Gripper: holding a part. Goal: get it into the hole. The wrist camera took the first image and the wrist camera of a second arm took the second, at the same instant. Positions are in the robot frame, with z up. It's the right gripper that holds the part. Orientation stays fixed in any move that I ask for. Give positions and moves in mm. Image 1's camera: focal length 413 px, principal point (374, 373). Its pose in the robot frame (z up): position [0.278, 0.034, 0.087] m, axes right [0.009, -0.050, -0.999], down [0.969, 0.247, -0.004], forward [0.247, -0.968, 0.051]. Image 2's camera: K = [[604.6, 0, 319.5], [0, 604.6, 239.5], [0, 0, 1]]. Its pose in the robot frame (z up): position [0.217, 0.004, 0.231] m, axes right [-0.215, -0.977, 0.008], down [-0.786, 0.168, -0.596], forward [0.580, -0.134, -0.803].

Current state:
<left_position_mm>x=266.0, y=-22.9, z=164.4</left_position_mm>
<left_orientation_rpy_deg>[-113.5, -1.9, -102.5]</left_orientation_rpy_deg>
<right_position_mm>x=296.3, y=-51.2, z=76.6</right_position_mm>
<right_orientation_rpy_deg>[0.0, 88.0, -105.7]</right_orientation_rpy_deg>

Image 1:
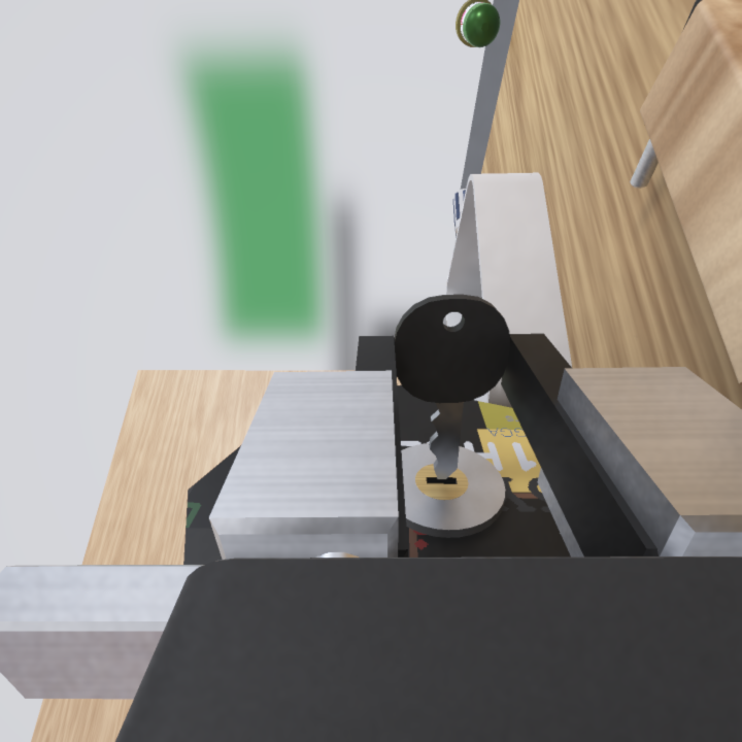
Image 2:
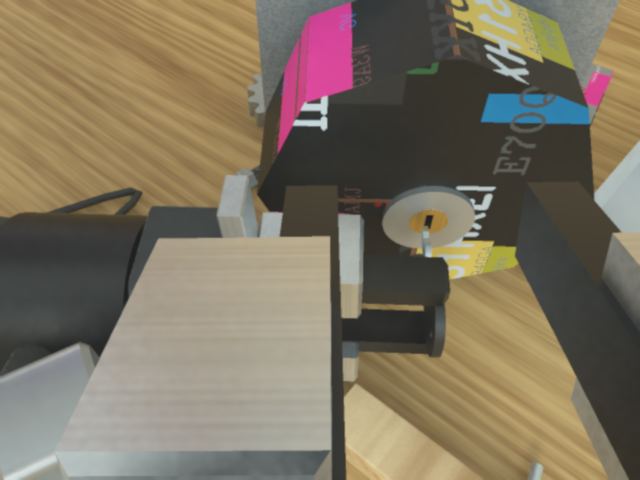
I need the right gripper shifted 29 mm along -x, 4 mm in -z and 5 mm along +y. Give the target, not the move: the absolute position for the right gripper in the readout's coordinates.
x=267.3, y=-46.2, z=72.6
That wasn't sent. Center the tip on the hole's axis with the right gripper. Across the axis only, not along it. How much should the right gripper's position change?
x=-0.4, y=-1.5, z=-0.3
